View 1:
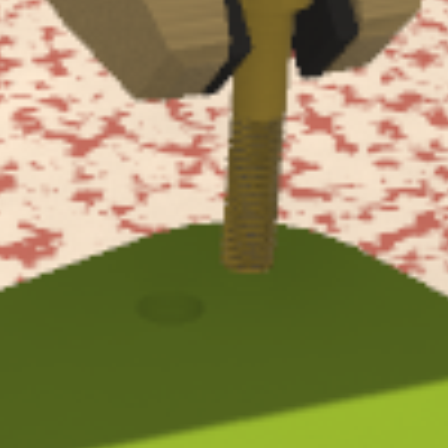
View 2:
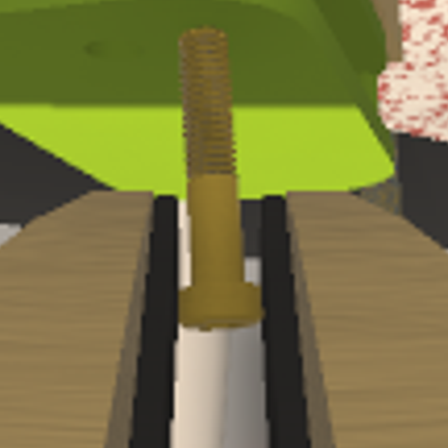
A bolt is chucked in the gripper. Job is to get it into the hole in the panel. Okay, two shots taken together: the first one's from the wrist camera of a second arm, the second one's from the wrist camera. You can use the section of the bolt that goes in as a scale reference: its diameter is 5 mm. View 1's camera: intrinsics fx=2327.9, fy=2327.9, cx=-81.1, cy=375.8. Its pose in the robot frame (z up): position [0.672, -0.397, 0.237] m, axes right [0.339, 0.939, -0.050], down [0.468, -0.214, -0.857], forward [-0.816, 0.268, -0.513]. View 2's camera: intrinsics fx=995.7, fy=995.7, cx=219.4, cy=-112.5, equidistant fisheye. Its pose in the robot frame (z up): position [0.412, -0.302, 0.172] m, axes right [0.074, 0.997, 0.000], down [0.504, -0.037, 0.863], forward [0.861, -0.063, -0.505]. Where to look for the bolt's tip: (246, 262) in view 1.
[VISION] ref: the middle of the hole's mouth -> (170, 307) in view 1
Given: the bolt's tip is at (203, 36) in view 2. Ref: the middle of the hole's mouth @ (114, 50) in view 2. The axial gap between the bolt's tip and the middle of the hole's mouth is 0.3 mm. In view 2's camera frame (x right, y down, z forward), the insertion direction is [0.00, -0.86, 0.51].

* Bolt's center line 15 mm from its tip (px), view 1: (258, 109)
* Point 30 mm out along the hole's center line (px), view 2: (103, 341)
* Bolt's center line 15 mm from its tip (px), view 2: (212, 182)
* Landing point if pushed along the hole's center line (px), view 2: (203, 33)
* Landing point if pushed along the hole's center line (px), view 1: (246, 265)
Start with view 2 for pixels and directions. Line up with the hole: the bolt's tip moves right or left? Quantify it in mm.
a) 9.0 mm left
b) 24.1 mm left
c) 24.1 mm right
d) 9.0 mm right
a
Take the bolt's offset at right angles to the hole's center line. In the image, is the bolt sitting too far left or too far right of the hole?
Right
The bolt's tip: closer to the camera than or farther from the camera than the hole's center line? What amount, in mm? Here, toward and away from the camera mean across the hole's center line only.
5.5 mm closer
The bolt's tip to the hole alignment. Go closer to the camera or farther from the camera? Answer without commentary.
Farther
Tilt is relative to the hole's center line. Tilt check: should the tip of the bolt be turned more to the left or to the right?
right
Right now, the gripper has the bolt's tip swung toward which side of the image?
Left
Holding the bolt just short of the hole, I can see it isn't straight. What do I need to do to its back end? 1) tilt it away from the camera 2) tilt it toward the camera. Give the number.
1
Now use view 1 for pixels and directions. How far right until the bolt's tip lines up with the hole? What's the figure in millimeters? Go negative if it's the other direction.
-6.8
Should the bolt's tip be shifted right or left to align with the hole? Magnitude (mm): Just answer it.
6.8 mm left
